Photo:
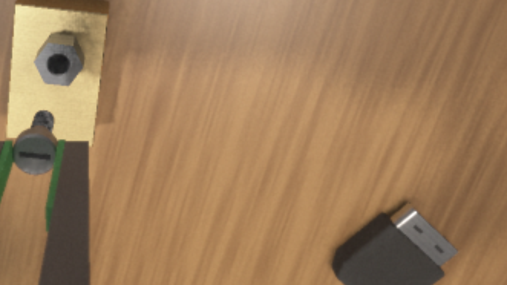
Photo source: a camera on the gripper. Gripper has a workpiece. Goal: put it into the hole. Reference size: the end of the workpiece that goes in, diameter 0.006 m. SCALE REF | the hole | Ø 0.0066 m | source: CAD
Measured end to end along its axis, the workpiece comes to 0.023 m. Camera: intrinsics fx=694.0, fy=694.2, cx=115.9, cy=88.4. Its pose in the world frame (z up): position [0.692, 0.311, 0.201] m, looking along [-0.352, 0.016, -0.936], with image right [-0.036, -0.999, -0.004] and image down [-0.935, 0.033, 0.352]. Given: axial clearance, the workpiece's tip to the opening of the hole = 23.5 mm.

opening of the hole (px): [58, 64]

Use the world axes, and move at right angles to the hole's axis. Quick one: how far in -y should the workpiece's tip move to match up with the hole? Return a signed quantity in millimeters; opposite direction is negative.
2.6
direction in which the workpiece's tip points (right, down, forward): [0.00, -0.35, 0.94]
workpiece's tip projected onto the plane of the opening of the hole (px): [51, 89]
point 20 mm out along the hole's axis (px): [52, 87]

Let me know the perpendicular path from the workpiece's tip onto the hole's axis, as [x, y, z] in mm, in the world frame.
[7.9, -2.6, 0.0]

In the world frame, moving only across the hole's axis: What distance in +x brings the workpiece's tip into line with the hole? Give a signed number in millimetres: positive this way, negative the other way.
7.9

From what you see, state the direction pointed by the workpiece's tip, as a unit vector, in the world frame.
[0.00, 0.00, -1.00]

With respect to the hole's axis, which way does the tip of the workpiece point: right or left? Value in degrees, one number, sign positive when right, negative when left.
0.0
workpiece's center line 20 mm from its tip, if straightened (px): [36, 150]
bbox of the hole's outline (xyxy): [47, 54, 69, 75]
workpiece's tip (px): [44, 119]

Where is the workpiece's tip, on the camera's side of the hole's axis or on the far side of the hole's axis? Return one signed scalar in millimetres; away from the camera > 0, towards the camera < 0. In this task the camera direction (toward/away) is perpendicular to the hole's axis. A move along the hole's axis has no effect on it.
8.4

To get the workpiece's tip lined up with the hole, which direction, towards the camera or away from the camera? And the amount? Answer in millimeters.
towards, 8.4 mm

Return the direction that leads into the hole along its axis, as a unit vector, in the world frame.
[0.00, 0.00, -1.00]
